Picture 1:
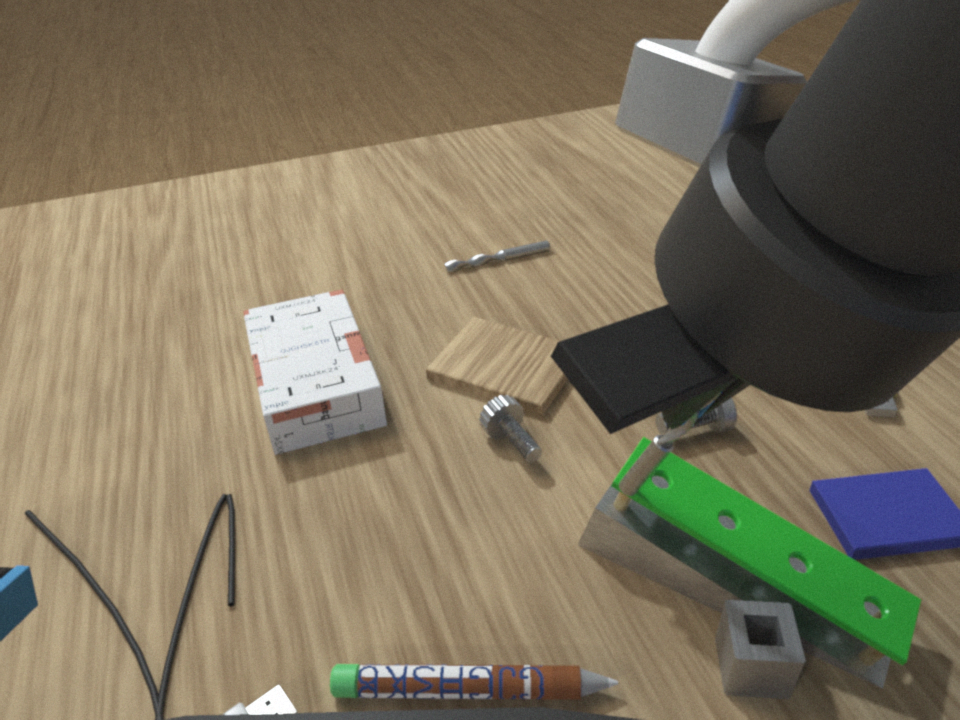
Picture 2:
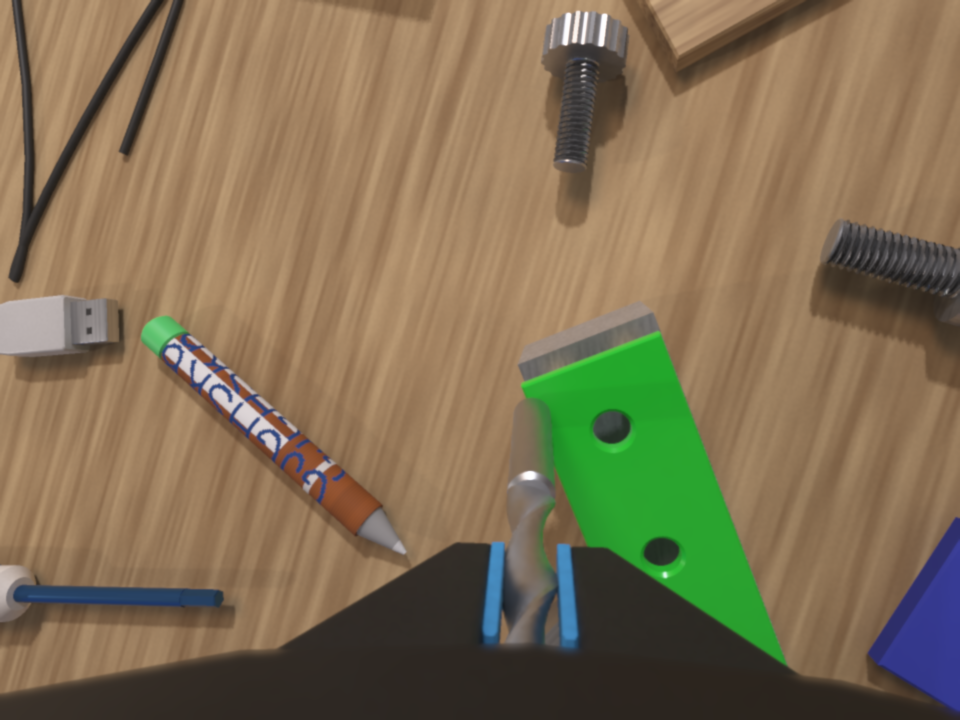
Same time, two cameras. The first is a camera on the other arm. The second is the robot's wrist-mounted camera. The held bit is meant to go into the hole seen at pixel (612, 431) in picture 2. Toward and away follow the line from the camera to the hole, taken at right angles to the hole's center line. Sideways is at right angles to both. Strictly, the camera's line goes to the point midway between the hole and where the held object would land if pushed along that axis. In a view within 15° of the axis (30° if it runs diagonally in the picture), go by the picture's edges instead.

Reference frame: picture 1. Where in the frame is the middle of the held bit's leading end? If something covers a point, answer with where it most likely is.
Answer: (627, 488)
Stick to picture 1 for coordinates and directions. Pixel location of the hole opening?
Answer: (662, 479)
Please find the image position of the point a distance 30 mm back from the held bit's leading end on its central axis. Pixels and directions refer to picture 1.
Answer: (666, 440)
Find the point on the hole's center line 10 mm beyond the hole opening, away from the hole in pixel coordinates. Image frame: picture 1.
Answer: (671, 462)
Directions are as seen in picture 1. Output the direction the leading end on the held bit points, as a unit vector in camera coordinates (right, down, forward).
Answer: [-0.27, 0.62, 0.74]
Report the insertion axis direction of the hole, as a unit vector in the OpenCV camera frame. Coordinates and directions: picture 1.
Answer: [-0.16, 0.69, 0.71]
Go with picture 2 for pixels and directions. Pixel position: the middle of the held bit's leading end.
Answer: (532, 413)
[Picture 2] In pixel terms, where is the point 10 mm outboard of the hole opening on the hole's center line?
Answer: (617, 449)
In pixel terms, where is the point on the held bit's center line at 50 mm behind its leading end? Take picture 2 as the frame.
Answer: (530, 597)
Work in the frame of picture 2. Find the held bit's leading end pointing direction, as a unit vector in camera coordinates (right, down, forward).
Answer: [0.08, -0.30, 0.95]
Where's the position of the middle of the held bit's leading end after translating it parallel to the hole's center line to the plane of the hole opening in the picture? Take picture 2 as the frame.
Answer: (532, 412)
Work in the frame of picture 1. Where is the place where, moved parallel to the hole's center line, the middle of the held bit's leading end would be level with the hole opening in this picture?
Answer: (626, 489)
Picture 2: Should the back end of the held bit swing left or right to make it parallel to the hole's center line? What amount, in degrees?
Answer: left, 3°
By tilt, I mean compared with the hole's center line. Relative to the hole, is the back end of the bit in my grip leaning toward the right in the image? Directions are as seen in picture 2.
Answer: Yes
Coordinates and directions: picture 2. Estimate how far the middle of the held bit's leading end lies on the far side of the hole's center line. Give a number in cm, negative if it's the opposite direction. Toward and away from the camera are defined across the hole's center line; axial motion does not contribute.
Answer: -0.4
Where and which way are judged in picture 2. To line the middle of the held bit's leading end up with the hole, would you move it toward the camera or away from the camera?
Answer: away
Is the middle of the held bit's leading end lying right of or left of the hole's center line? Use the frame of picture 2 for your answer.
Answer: left
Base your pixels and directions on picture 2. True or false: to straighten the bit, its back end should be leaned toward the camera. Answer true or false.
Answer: true
